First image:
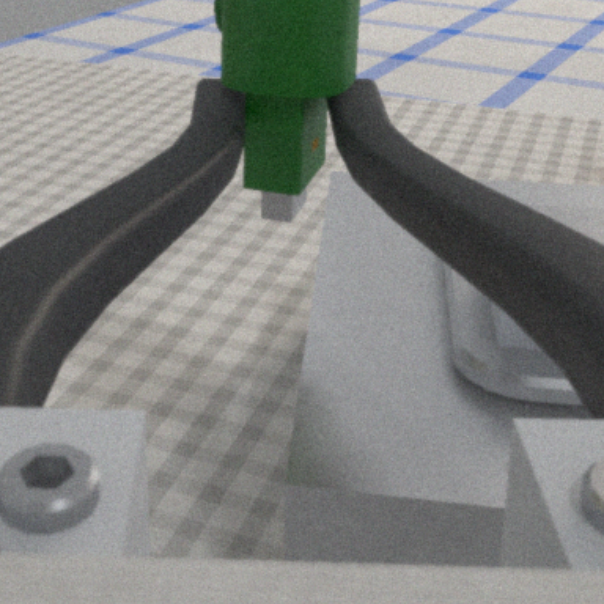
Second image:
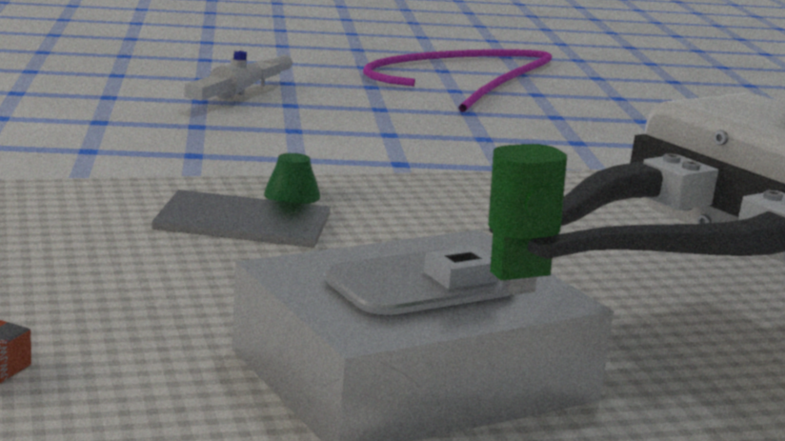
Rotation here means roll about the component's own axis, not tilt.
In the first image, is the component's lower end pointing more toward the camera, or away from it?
Away
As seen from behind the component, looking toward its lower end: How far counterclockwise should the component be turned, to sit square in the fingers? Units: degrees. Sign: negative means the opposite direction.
+17.0
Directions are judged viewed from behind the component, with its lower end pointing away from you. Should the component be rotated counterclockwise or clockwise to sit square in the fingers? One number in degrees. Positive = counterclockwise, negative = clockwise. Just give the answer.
+17.0
